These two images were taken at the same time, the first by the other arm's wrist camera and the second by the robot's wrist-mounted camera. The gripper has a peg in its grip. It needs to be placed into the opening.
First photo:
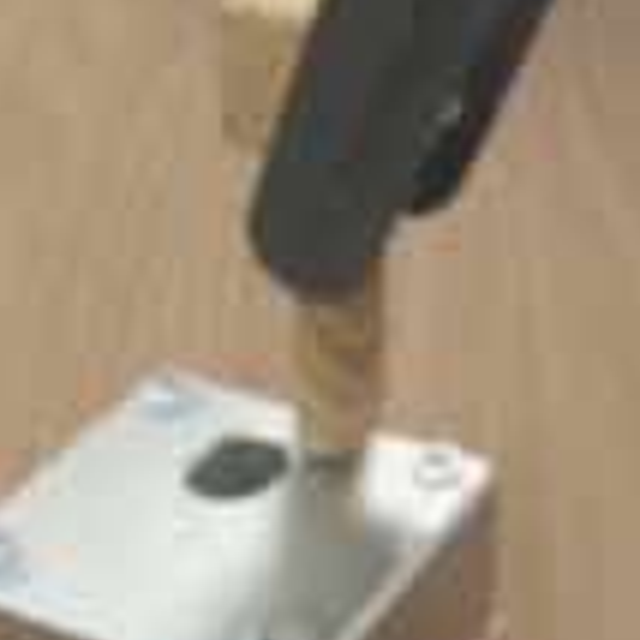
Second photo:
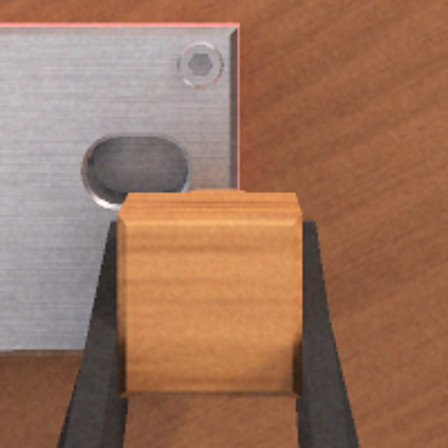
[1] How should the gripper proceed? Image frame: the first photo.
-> Swing the peg's tail end 3 degrees to the far side, pivoting on its tip. Move the peg 11.6 mm left and 6.4 mm to the near side. Then guide it straight in.

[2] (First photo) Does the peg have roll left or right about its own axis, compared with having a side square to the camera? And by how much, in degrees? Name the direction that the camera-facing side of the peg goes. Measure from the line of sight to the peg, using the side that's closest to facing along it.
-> left, 28 degrees
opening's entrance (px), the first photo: [240, 464]
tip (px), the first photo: [337, 423]
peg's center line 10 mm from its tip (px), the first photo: [338, 353]
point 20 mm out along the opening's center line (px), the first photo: [234, 316]
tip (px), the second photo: [216, 218]
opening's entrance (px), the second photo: [136, 171]
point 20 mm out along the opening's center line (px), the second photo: [130, 185]
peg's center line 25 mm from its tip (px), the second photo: [213, 251]
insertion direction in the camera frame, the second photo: [-0.03, 0.01, 1.00]
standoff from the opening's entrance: 1.3 mm
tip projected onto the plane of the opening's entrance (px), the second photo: [216, 217]
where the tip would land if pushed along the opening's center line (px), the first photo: [337, 432]
